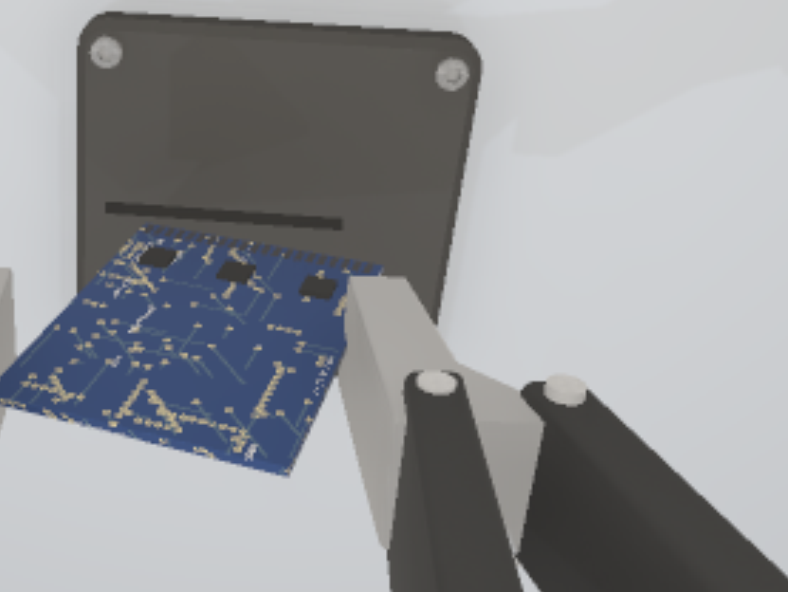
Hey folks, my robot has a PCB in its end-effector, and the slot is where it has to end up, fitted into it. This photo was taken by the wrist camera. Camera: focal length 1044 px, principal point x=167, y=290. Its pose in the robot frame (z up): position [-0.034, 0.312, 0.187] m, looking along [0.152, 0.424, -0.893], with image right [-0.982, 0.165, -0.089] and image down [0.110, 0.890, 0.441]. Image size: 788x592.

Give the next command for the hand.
Swing the PCB's rear end 16° right and 4° towards the camera, pivoting on its leading end. Move the PCB 6.9 mm left and 1.0 mm towards the camera. Then guide it straight in.
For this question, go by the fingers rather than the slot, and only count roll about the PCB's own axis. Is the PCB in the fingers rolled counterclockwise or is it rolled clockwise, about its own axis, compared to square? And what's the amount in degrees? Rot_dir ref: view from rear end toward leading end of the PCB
Counterclockwise, 1°
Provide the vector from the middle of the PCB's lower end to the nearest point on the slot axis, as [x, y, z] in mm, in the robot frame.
[6.6, -2.3, 0.0]
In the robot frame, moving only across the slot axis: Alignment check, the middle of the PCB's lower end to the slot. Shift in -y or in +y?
-y
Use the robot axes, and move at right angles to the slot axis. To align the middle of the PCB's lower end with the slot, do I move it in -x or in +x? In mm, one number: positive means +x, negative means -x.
+6.6
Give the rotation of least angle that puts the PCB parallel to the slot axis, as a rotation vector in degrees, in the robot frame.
[0, -17, 0]
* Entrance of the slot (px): x=223, y=215
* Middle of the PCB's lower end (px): x=259, y=246
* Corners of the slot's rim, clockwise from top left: x=105, y=201, x=344, y=218, x=342, y=230, x=105, y=213
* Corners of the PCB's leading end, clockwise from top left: x=147, y=222, x=381, y=264, x=380, y=272, x=147, y=230
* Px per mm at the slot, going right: 5.4
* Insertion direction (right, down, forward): [0.09, -0.44, 0.89]
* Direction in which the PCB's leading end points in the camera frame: [0.37, -0.46, 0.81]
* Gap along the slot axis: 10.9 mm
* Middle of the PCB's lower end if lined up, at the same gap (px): x=221, y=239
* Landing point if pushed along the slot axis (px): x=260, y=223
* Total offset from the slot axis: 7.0 mm
